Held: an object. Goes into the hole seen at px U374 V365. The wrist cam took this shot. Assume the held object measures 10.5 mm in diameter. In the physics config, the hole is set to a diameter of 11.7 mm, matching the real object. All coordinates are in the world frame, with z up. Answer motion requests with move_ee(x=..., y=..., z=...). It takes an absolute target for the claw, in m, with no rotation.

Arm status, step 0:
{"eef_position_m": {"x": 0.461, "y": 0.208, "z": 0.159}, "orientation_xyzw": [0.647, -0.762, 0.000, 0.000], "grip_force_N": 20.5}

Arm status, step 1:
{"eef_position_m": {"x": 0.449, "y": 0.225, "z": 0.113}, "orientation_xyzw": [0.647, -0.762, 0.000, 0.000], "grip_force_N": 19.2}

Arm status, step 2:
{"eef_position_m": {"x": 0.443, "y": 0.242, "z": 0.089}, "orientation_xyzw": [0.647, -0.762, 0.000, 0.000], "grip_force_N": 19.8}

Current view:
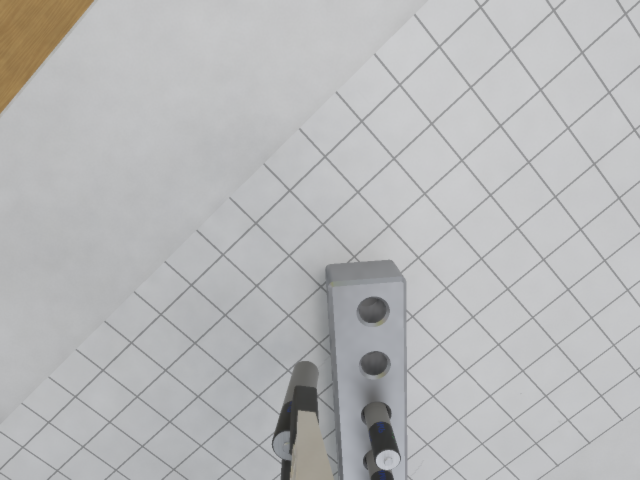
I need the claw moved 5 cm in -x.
move_ee(x=0.393, y=0.242, z=0.089)
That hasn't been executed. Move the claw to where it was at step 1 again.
move_ee(x=0.449, y=0.225, z=0.113)
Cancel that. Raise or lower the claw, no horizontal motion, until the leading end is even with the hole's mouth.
move_ee(x=0.443, y=0.242, z=0.077)
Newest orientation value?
[0.647, -0.762, 0.000, 0.000]
